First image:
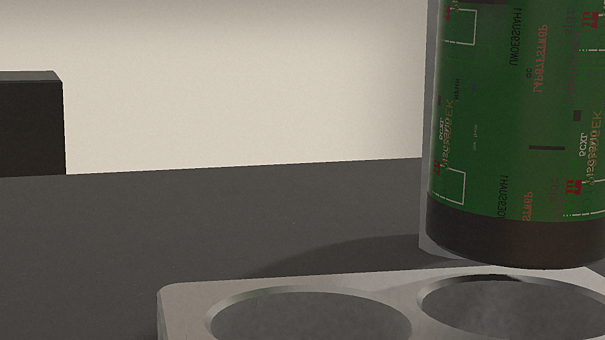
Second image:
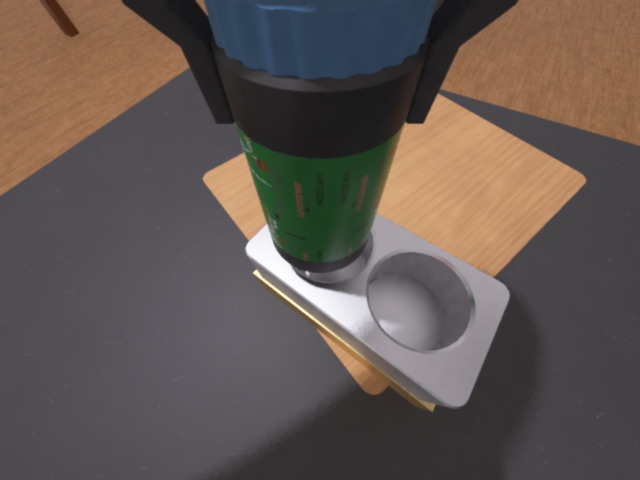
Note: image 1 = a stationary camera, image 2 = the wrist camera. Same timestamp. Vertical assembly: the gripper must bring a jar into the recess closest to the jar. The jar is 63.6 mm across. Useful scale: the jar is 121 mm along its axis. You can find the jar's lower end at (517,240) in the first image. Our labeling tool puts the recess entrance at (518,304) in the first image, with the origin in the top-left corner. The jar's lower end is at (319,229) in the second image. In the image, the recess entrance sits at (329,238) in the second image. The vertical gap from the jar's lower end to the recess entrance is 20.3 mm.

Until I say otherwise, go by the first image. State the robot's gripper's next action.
Tilt the jar's top 2 degrees away from the camera, pivoting on its leading end. Move the jar 1.4 mm right and 7.8 mm towards the camera. Then slide it straight in.
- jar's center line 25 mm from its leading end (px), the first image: (523,170)
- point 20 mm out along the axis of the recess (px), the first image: (521,247)
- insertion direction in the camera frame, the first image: [-0.01, 0.98, 0.18]
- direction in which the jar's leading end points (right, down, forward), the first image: [-0.03, 0.97, 0.23]
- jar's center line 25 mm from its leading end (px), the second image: (319,205)
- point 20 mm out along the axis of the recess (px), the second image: (329,223)
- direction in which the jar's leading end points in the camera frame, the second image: [0.00, 0.52, 0.86]
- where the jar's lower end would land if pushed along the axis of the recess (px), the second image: (320,244)
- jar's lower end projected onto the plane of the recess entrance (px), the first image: (514,296)
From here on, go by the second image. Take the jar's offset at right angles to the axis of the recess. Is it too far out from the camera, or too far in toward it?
Too far in toward the camera, 4.7 mm.
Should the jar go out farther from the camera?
Yes
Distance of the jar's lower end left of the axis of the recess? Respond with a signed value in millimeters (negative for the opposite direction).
6.4
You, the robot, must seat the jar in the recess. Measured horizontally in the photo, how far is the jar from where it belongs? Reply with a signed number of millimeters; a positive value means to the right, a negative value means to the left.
-6.4 mm
